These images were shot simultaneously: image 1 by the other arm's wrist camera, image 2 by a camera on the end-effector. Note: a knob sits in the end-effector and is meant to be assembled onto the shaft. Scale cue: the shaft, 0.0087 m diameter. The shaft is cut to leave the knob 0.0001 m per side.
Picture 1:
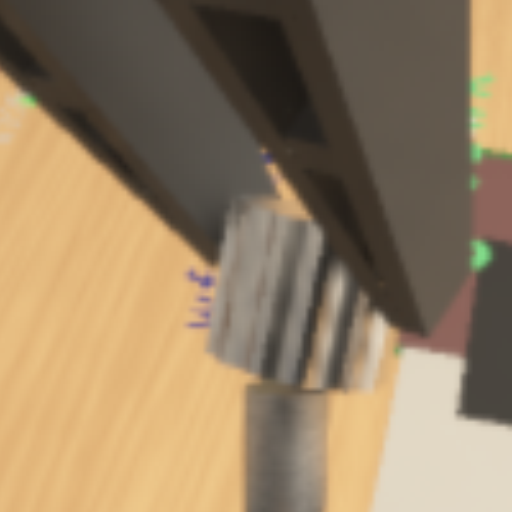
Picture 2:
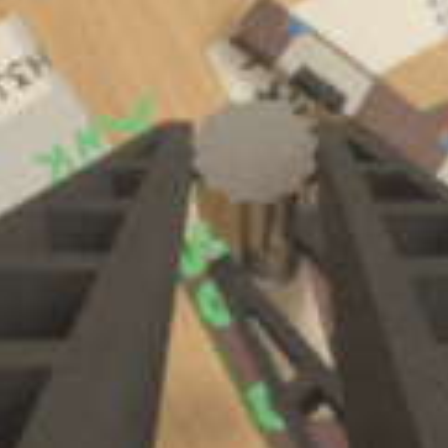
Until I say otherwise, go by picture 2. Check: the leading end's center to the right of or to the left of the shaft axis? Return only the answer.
Right
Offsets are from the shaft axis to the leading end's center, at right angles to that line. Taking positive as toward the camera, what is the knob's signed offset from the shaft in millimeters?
+1 mm
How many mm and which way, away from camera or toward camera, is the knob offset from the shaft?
1 mm toward the camera.
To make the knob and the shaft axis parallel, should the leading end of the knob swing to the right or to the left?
Right
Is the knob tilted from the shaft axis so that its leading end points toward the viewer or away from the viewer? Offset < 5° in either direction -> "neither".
neither
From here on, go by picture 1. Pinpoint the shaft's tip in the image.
(287, 387)
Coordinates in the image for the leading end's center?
(296, 366)
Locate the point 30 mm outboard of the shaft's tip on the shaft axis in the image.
(293, 63)
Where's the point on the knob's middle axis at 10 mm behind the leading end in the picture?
(316, 264)
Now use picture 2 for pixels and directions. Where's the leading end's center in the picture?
(253, 200)
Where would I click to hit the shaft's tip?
(246, 204)
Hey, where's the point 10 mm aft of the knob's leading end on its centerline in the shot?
(254, 166)
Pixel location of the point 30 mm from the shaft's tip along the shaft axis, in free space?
(211, 107)
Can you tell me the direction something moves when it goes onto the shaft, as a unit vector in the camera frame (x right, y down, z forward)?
[0.13, 0.45, 0.88]
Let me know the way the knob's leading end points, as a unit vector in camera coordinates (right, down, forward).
[-0.02, 0.54, 0.84]
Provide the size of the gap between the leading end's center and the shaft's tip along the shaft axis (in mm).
2
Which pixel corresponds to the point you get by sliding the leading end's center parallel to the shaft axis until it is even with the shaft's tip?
(256, 207)
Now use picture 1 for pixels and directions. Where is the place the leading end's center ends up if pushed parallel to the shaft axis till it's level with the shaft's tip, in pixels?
(295, 390)
